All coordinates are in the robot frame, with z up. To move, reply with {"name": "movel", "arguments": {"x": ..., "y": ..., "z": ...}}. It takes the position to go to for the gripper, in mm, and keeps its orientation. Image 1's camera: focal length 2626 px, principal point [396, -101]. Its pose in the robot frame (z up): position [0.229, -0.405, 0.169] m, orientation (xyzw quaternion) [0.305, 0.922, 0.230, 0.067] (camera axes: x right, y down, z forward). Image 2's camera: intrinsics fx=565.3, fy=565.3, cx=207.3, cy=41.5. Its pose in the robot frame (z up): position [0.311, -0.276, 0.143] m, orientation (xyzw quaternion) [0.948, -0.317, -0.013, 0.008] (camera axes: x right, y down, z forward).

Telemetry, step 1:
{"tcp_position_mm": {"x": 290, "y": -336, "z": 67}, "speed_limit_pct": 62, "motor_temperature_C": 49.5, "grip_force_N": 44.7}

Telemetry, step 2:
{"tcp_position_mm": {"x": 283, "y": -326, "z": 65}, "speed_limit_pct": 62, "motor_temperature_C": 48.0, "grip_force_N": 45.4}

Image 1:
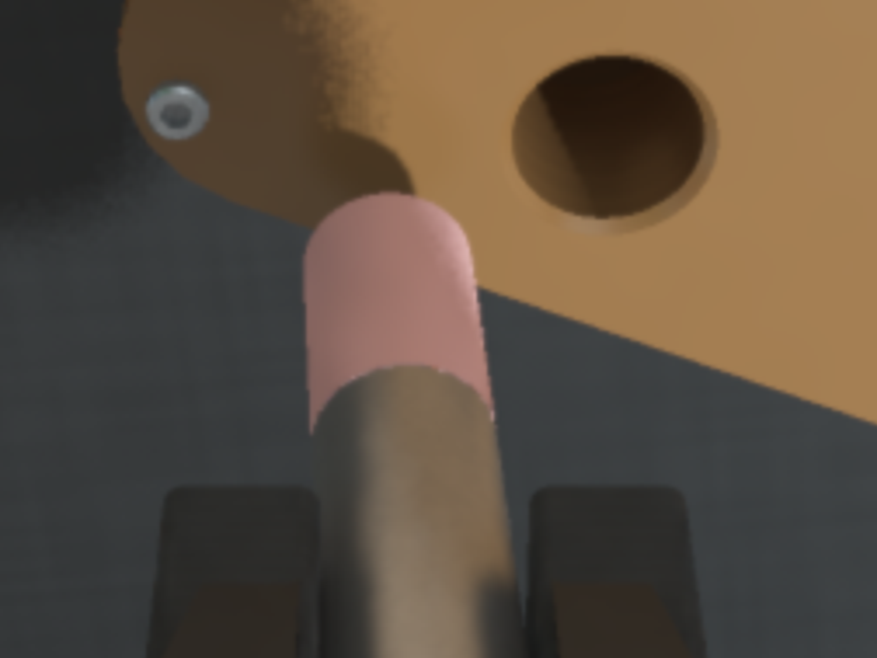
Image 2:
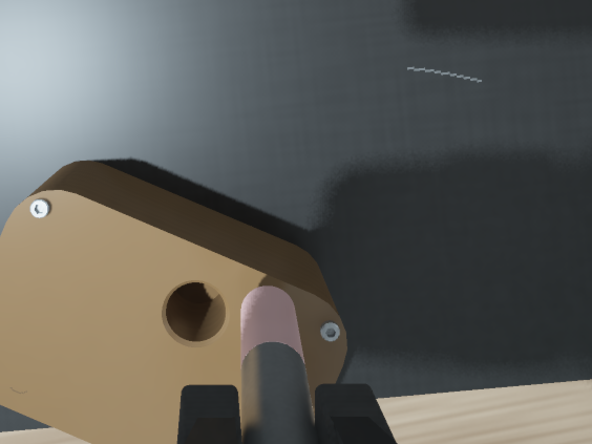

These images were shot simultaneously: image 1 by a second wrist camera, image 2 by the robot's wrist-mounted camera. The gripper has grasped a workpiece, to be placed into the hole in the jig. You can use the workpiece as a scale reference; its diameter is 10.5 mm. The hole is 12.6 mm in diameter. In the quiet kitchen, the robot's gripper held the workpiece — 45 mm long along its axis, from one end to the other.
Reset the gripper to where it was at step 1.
{"name": "movel", "arguments": {"x": 290, "y": -336, "z": 67}}
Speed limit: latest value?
62%
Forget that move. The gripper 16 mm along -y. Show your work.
Now at {"x": 283, "y": -326, "z": 65}
Move by {"x": 0, "y": -16, "z": 0}
x: 283 + 0 = 283
y: -326 - 16 = -342
z: 65 + 0 = 65
Final answer: {"name": "movel", "arguments": {"x": 283, "y": -342, "z": 65}}
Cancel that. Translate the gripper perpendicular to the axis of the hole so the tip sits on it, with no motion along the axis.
{"name": "movel", "arguments": {"x": 269, "y": -321, "z": 65}}
